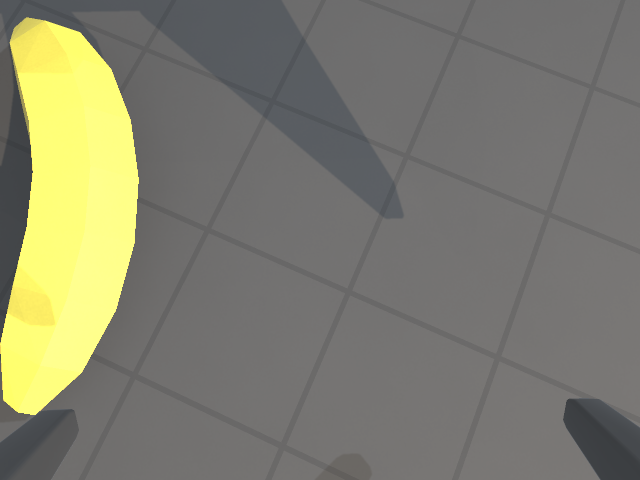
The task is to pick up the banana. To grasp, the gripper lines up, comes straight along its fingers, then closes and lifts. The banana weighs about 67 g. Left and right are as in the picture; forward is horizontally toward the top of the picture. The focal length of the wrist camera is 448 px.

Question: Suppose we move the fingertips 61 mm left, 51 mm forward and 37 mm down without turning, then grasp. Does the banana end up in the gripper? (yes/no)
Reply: yes
